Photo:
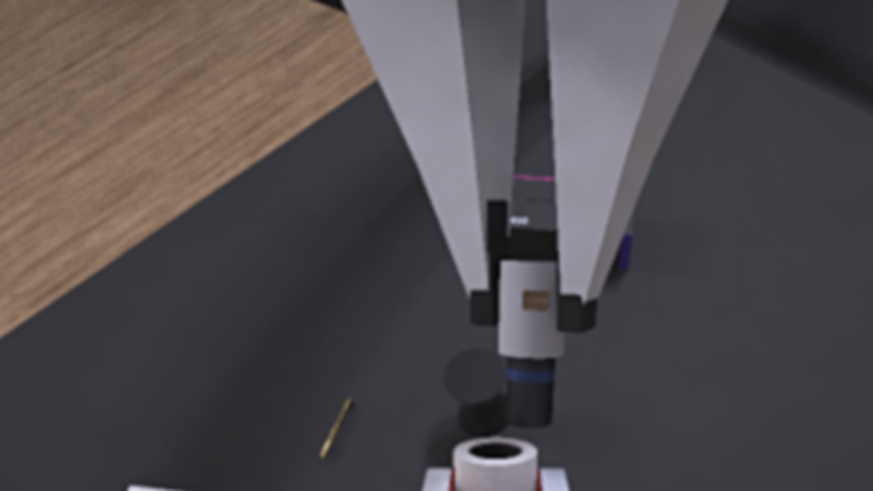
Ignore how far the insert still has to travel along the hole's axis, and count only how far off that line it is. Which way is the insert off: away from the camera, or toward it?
away
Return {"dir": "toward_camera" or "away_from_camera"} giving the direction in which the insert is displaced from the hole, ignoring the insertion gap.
{"dir": "away_from_camera"}
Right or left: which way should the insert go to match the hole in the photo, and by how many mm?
Left, 8.6 mm
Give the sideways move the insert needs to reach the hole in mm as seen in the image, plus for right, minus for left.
-8.6 mm
